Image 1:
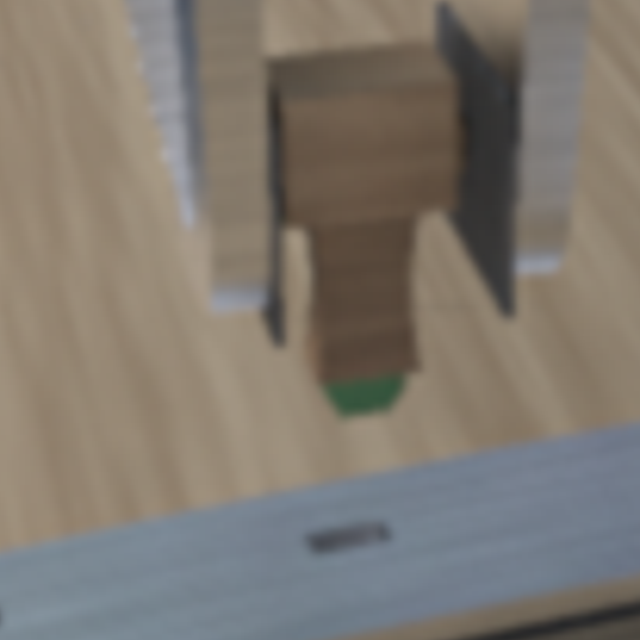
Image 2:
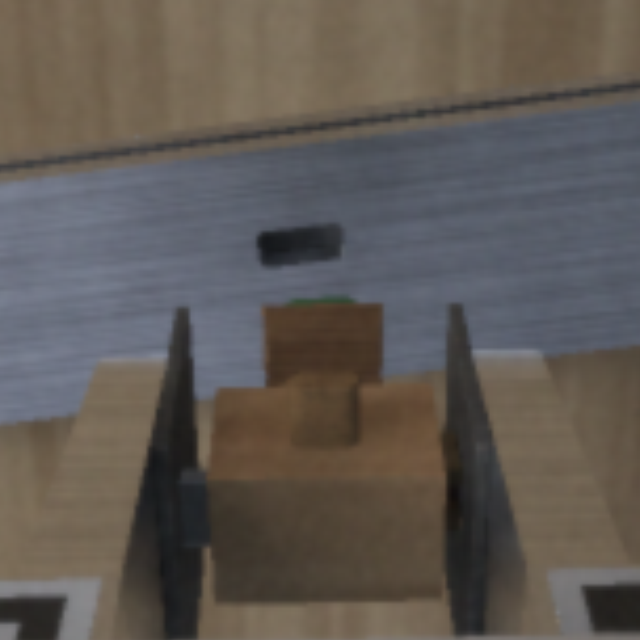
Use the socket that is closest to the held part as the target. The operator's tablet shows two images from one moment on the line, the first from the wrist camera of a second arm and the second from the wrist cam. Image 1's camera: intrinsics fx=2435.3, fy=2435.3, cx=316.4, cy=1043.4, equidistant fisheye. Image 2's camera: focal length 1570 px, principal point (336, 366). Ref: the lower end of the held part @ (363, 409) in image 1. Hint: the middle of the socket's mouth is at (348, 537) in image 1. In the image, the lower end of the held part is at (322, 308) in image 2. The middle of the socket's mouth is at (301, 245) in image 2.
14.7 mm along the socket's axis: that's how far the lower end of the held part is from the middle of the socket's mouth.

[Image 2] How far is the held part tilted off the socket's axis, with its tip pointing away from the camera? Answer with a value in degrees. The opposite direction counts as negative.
-0.1

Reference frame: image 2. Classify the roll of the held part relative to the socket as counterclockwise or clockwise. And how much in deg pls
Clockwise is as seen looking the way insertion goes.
Clockwise, 6.4°

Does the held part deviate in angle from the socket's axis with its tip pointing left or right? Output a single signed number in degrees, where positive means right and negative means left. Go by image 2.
0.7
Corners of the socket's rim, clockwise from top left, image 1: (302, 535), (381, 519), (394, 539), (314, 556)
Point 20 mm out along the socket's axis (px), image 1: (346, 366)
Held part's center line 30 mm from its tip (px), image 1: (357, 131)
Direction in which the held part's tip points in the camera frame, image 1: [0.03, 0.68, 0.74]
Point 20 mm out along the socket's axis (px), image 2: (303, 338)
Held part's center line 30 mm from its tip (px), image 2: (326, 492)
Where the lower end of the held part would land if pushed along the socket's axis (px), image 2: (318, 242)
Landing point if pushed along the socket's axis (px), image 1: (364, 533)
